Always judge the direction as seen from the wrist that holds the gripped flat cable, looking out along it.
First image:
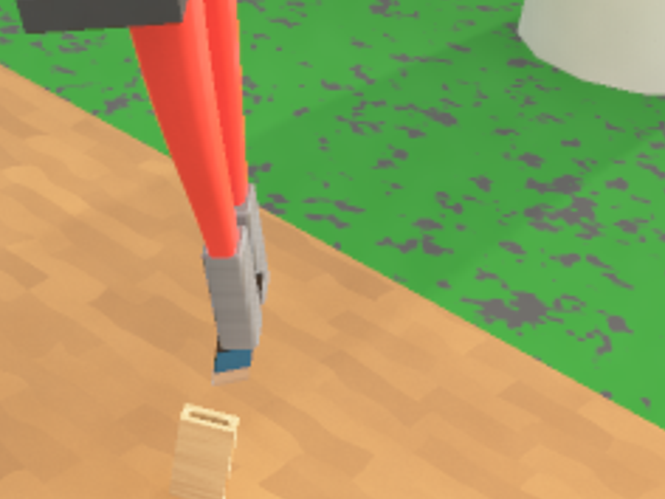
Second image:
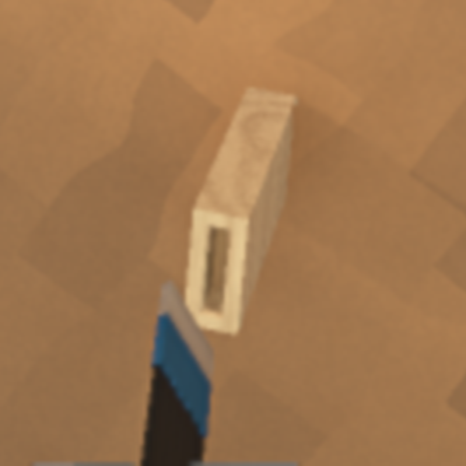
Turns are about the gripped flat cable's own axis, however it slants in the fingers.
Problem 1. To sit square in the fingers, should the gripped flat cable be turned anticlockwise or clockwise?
Clockwise

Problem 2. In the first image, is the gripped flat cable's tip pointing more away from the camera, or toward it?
Away
